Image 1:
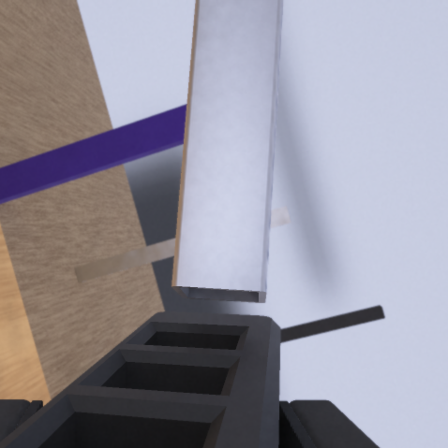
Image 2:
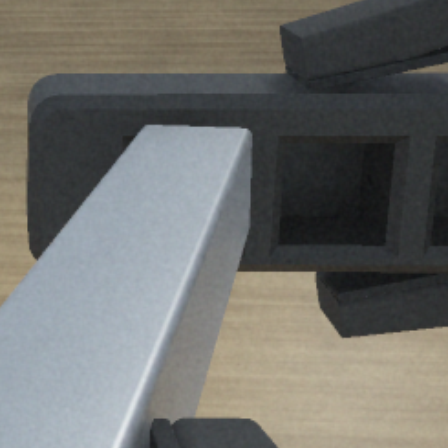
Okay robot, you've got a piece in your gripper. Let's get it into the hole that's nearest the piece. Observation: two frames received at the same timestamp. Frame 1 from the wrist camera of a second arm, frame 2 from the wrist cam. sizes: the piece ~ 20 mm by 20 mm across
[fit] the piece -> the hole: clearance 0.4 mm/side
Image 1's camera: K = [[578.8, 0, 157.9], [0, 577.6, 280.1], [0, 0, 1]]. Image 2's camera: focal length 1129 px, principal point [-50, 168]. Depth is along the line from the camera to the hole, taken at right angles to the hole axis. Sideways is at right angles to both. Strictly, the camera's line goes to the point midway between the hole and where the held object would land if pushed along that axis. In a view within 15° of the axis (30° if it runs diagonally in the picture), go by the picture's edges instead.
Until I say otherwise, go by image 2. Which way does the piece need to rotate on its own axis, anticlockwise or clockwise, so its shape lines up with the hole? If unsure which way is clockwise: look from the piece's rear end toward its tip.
Clockwise
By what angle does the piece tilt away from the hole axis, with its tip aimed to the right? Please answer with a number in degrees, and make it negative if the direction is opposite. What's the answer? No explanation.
14
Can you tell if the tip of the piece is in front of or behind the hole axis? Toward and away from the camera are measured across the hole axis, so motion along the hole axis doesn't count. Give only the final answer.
In front
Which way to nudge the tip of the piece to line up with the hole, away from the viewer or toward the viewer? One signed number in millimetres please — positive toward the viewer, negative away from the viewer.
-6
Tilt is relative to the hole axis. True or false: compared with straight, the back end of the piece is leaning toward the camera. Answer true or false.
true
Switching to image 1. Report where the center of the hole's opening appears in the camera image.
[191, 334]
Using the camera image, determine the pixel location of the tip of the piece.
[220, 295]
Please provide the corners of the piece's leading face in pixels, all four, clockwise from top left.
[170, 285], [266, 291], [265, 303], [182, 298]
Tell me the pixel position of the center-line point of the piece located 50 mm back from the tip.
[235, 87]
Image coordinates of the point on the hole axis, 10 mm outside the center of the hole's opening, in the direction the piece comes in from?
[192, 291]
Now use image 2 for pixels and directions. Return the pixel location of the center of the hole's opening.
[184, 197]
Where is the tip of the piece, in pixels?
[195, 179]
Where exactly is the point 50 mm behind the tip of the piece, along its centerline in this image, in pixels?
[150, 268]
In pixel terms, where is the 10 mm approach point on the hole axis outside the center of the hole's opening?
[192, 214]
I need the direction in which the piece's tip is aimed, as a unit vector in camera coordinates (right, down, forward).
[0.33, -0.25, 0.91]
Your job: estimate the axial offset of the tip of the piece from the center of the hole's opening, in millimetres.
9 mm
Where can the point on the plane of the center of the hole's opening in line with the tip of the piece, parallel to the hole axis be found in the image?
[187, 165]
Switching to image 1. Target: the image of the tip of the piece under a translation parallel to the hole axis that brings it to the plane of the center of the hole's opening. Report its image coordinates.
[220, 336]
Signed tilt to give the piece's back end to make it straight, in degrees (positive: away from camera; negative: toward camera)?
-16°
